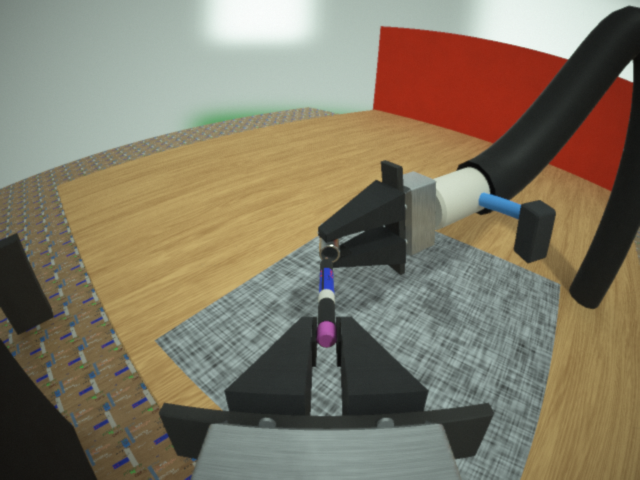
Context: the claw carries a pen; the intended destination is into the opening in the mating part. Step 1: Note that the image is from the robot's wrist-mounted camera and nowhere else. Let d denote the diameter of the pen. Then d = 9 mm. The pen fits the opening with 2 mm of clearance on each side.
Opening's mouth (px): (329, 254)
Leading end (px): (326, 257)
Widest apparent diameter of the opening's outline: 17 px
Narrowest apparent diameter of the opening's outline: 15 px
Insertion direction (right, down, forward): [0.01, -0.46, 0.89]
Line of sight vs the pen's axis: 20.4°
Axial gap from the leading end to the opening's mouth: 0.0048 m
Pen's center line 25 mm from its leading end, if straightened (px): (326, 275)
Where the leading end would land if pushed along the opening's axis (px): (326, 254)

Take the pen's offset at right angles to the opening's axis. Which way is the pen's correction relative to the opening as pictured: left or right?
Right

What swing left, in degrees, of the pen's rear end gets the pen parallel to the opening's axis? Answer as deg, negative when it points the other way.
-0.3

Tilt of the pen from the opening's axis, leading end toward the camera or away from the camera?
Away

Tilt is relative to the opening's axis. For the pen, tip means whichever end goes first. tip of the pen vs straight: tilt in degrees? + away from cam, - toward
+9.9°
